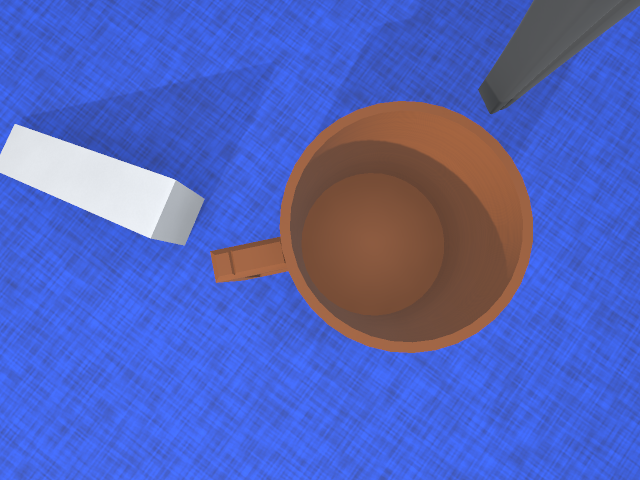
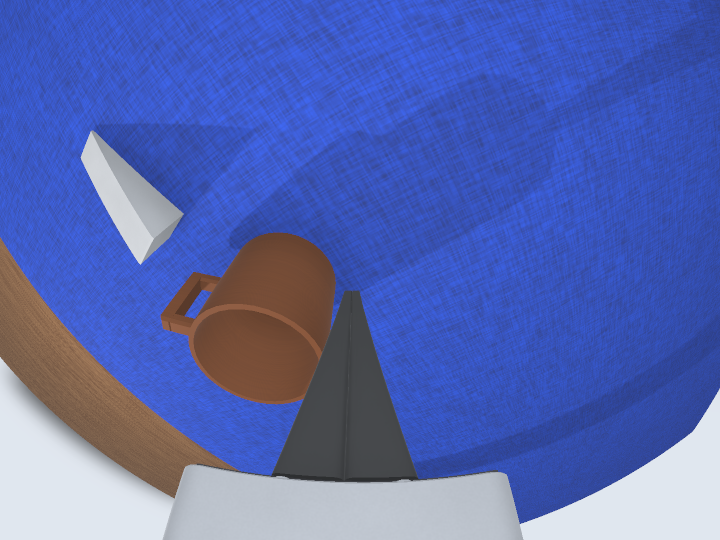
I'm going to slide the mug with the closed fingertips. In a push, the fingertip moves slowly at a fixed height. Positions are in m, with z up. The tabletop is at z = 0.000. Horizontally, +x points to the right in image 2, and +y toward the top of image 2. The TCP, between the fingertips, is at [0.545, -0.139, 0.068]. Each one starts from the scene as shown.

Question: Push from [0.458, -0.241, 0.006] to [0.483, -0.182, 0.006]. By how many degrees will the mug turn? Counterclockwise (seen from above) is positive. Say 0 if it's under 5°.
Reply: 21

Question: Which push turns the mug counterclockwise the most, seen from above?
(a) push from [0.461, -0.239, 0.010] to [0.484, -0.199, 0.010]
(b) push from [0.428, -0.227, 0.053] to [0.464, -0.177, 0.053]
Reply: (a)

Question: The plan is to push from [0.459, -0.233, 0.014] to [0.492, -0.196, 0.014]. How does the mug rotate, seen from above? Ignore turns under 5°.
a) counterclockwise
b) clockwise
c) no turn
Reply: a

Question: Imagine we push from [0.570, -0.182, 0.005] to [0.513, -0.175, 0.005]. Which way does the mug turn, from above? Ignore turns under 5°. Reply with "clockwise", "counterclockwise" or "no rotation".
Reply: no rotation

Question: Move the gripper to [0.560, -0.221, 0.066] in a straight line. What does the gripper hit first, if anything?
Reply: Nothing

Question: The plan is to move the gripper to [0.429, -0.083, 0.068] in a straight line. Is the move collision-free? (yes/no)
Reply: yes

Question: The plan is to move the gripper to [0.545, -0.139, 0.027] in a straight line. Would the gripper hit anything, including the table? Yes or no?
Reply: No
